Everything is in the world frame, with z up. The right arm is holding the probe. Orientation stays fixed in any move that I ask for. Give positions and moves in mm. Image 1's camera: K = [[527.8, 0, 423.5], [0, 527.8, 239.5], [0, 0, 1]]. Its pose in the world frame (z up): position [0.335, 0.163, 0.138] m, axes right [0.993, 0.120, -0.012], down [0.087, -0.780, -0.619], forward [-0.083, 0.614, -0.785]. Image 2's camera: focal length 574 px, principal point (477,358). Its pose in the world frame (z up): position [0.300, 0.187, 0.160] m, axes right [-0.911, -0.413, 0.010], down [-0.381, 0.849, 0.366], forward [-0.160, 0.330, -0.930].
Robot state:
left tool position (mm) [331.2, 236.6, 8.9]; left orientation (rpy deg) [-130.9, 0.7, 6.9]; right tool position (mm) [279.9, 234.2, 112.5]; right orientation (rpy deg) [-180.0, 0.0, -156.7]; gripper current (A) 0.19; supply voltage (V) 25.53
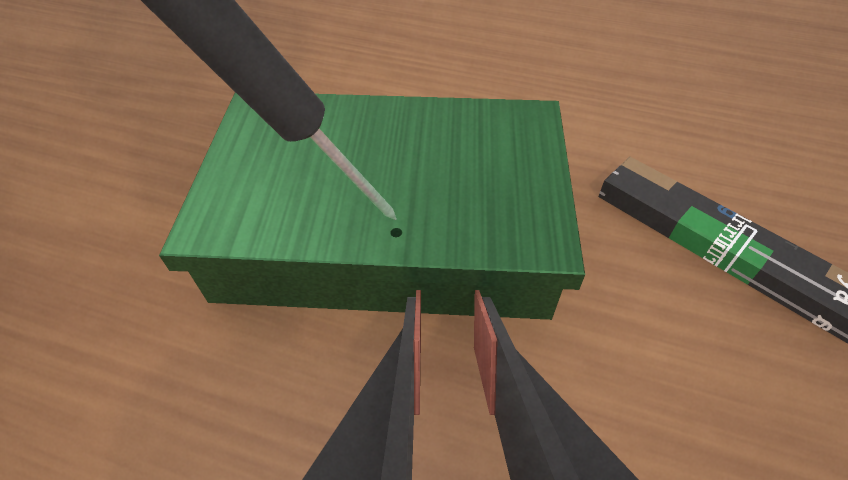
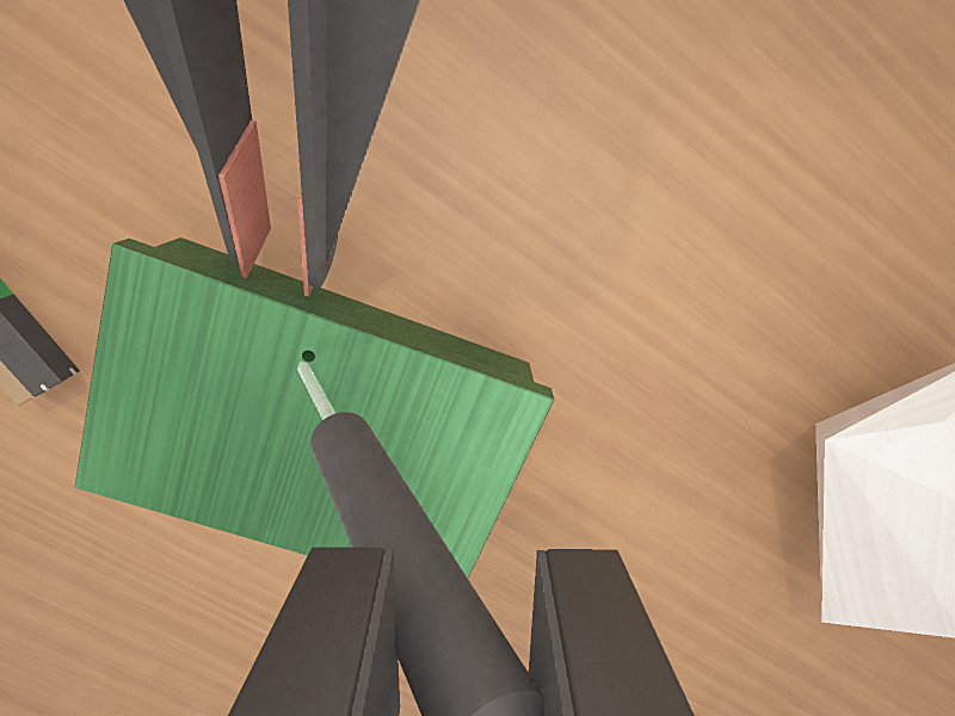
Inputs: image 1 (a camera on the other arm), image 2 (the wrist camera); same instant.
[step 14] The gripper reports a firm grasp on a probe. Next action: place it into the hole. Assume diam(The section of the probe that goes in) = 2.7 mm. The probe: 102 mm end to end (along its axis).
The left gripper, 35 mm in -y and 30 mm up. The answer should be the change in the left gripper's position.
[0.0, -35.0, 30.0]
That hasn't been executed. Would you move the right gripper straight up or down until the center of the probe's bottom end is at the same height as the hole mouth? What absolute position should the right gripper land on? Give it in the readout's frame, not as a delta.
[279.9, 234.2, 105.9]
